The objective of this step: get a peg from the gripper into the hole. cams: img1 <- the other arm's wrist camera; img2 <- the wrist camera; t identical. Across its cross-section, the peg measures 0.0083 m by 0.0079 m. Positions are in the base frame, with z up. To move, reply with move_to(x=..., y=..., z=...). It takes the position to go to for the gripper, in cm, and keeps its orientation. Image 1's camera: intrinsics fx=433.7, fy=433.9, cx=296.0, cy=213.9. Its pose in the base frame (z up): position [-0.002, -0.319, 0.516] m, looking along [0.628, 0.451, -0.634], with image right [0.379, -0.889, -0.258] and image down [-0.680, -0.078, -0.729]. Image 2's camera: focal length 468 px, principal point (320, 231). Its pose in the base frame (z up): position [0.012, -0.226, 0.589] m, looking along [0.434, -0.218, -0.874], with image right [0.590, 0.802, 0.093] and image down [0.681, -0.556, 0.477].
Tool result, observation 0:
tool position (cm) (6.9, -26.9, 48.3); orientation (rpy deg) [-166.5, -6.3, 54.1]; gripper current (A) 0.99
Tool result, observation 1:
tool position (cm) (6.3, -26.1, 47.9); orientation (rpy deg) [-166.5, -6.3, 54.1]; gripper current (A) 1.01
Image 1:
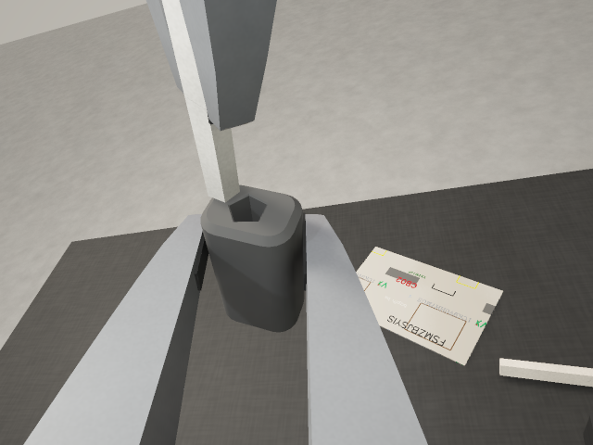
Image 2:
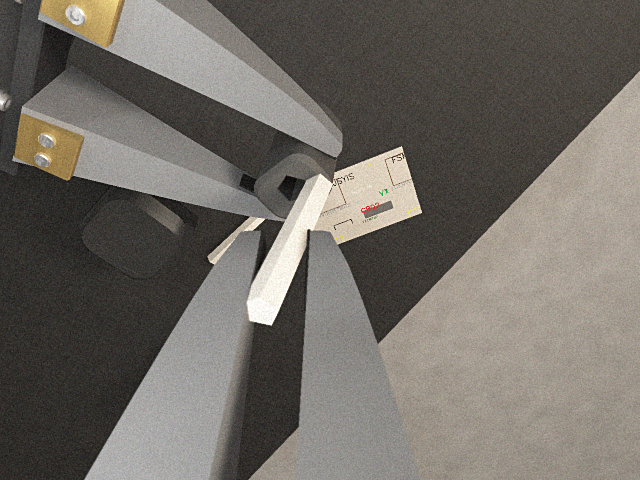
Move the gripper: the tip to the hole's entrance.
move_to(x=6.0, y=-26.9, z=47.6)
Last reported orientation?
[-166.5, -6.3, 54.1]
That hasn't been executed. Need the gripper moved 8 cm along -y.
move_to(x=6.3, y=-34.1, z=47.9)
